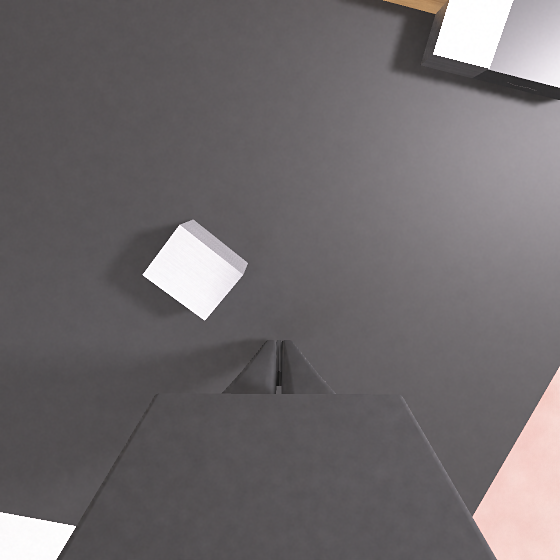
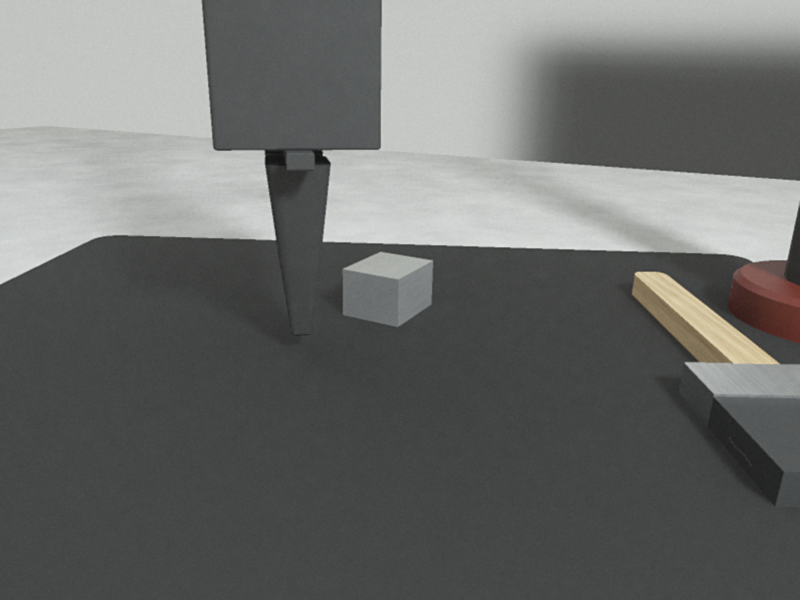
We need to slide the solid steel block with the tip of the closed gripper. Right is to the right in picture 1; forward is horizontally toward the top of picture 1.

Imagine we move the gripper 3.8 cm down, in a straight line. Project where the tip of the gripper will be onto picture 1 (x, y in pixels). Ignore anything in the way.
(279, 319)

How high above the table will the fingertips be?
-2.9 cm

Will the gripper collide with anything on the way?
Yes
